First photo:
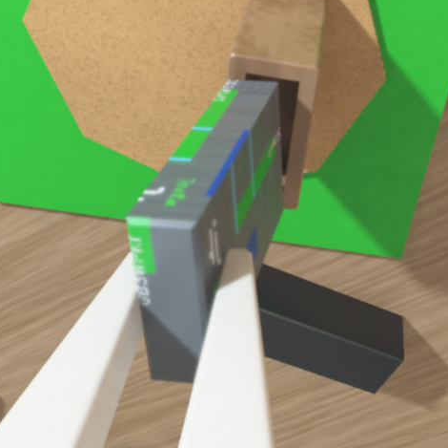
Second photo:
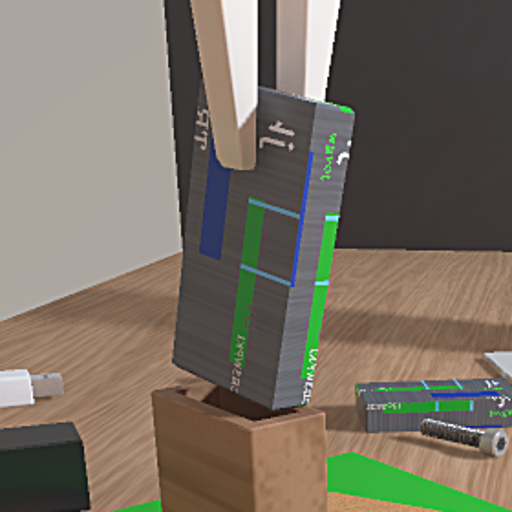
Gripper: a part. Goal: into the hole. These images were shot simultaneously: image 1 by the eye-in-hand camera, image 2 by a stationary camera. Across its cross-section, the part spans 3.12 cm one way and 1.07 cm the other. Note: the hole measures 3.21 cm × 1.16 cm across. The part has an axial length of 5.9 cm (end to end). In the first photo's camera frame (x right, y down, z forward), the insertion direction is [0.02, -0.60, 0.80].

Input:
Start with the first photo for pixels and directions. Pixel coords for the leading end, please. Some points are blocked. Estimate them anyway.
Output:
x=258, y=145
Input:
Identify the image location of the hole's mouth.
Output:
x=265, y=138
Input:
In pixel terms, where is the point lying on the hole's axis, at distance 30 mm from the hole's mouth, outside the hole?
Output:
x=247, y=225
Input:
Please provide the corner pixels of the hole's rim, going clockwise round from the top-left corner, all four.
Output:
x=245, y=72, x=299, y=81, x=282, y=196, x=234, y=189
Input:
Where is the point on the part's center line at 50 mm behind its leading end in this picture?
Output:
x=188, y=276
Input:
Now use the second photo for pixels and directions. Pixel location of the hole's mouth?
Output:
x=235, y=401
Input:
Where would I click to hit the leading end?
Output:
x=238, y=386
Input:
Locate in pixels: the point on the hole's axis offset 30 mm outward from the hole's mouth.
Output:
x=226, y=256
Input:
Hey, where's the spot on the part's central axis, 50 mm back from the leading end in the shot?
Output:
x=270, y=139
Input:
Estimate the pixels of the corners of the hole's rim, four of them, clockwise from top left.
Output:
x=173, y=391, x=218, y=383, x=301, y=411, x=253, y=421
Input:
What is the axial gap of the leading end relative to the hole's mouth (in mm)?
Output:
3 mm
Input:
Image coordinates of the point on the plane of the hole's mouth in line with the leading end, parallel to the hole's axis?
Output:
x=239, y=399
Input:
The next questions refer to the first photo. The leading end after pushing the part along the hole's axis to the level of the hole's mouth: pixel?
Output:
x=259, y=138
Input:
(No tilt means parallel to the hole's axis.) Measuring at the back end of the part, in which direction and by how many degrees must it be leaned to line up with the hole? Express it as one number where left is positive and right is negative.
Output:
-7°
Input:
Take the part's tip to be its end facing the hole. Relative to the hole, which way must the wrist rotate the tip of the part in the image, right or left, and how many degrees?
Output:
Left, 7 degrees
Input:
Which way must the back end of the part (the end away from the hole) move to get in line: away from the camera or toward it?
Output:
Away from the camera
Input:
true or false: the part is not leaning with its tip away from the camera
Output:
false
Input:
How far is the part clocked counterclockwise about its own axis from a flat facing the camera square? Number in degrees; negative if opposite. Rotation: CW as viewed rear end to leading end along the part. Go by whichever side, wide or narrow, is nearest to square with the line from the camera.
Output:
+28
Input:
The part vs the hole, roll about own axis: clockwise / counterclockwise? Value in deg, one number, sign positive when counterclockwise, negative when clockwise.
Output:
+10
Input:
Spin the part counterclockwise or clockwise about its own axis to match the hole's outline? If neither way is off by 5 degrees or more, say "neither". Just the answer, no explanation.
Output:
clockwise
